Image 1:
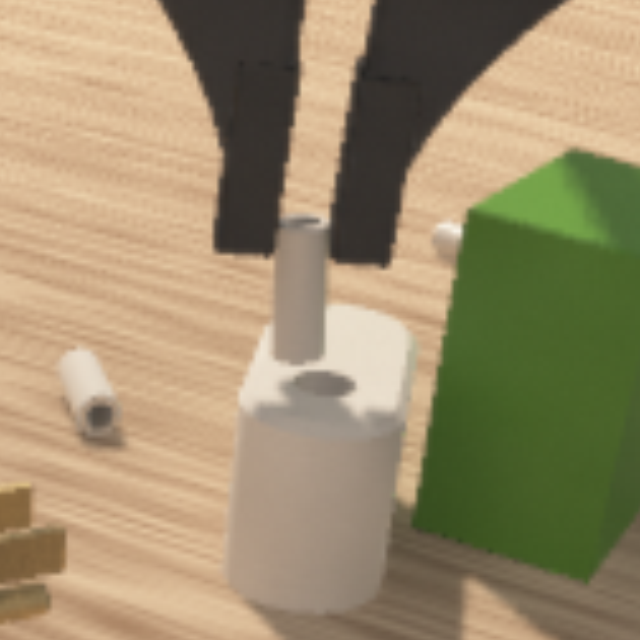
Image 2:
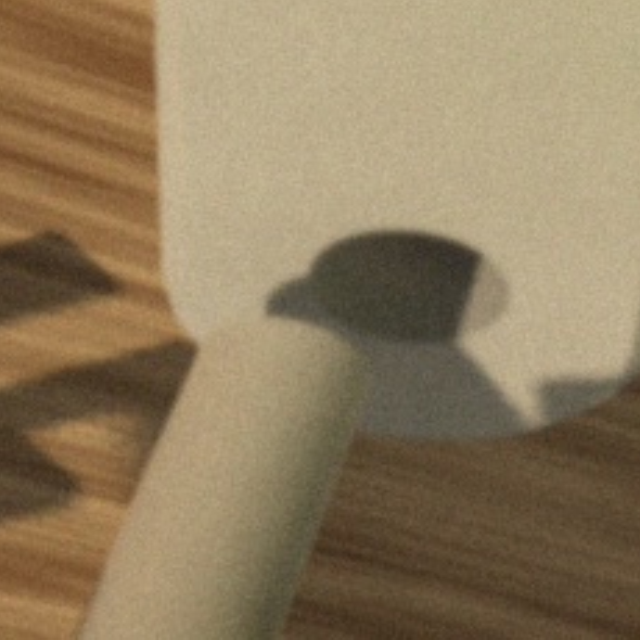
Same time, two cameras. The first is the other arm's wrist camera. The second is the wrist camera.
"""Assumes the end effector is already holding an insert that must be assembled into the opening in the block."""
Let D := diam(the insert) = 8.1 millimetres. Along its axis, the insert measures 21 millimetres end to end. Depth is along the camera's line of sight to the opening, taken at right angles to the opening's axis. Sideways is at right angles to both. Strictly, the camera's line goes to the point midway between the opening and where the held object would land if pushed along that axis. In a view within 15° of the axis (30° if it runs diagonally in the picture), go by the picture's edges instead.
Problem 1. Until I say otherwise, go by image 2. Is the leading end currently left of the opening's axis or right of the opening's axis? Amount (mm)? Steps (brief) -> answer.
Leading end at (287,365), opening at (409,288)
Gap along the axis ≈ 4.3 mm
Pushed straight in, it lands at (311,286)
Its miss has a component of 95.4 px left
Scale that way ≈ 20.9 px/mm
Offset = 95.4 / 20.9 = 4.6 mm
Answer: 4.6 mm left

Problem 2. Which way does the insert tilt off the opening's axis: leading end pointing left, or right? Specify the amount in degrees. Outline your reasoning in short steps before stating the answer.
Leading end at (287,365)
10 mm back along its center line: (205,567)
If it were straight, that would be at (226,568)
The difference has a component of 20.8 px left
At about 23.69 px/mm, that's 20.8 / 23.69 = 0.9 mm
Its rear end leans asin(0.9 / 10) = 5° that way, so its leading end points right
Answer: 5° right

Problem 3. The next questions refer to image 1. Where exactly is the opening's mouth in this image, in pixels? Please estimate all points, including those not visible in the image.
(325,383)

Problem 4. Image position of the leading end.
(297,354)

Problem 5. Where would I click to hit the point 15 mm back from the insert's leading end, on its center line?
(301,259)

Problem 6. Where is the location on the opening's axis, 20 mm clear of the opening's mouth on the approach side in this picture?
(343,258)

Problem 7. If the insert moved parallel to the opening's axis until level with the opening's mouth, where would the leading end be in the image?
(293,380)
